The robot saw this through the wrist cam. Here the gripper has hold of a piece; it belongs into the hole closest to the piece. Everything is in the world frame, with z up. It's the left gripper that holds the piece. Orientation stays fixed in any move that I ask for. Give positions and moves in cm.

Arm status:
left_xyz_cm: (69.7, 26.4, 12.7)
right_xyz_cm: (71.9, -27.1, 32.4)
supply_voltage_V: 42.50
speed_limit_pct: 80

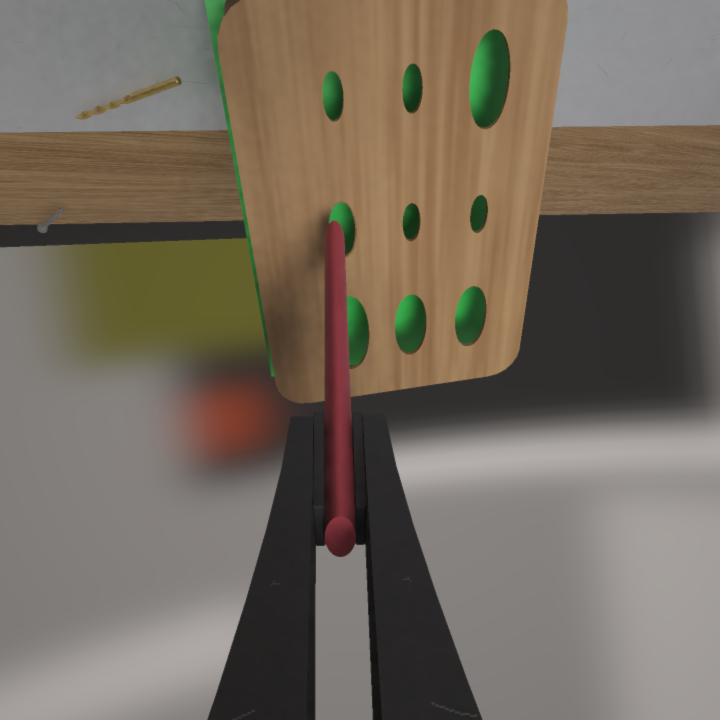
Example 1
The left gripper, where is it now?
(69.7, 26.4, 12.7)

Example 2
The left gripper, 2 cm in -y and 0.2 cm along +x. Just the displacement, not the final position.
(0.2, -2.0, 0.0)
